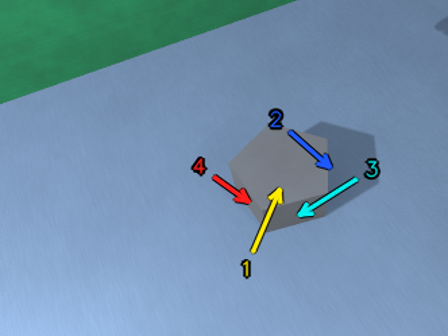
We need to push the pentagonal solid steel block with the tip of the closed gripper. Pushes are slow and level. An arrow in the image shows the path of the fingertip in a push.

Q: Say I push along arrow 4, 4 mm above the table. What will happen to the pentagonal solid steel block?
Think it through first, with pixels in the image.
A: The push goes from (214, 177) to (248, 201).
In the image, it goes mostly right.
The center of mass is at (283, 177). Projected to the push's height, it's at (284, 186).
The push's line passes below the center of mass.
Pushing right, below the center of mass, turns it counterclockwise.
Answer: It slides, and turns counterclockwise by about 30° (seen from above).
